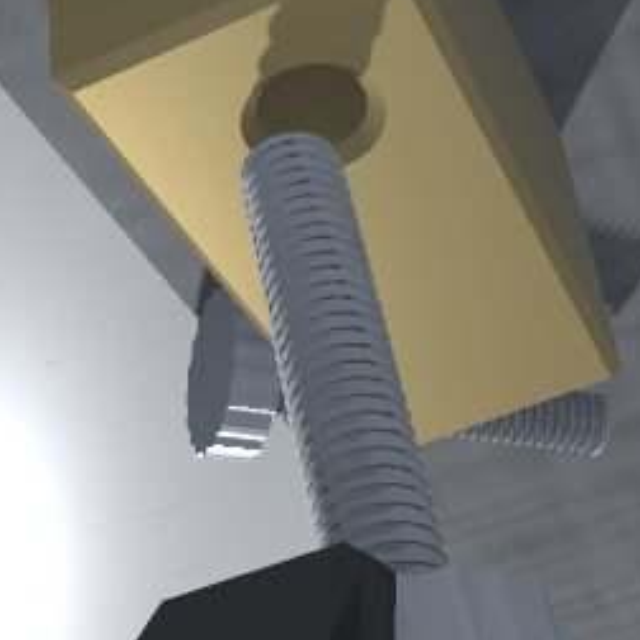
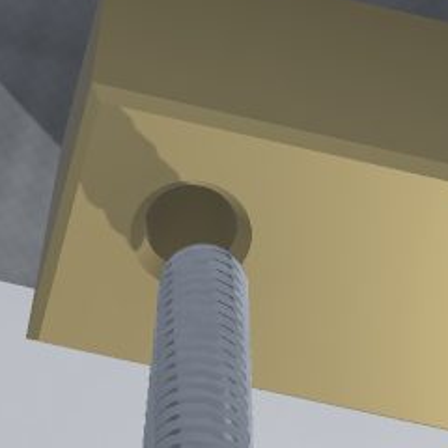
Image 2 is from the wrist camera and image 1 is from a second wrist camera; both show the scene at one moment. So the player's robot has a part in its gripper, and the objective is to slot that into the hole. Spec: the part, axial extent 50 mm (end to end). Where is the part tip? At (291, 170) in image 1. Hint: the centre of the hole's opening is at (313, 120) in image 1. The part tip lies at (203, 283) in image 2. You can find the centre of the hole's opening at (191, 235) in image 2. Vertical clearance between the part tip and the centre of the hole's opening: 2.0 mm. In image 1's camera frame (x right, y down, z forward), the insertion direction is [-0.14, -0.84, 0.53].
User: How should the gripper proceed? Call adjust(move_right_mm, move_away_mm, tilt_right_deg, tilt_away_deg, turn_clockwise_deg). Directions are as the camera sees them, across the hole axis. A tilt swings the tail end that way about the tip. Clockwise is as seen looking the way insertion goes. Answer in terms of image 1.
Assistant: adjust(2.2, -2.8, -4, 5, 0)
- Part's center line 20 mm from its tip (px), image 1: (336, 362)
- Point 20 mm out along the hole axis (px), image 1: (344, 328)
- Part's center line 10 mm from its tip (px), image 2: (201, 354)
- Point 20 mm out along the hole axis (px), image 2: (192, 406)
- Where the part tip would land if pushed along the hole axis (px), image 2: (203, 268)
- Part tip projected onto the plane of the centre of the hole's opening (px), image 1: (288, 151)

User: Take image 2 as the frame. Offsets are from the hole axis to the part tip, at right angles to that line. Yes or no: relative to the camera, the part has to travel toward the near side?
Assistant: Yes
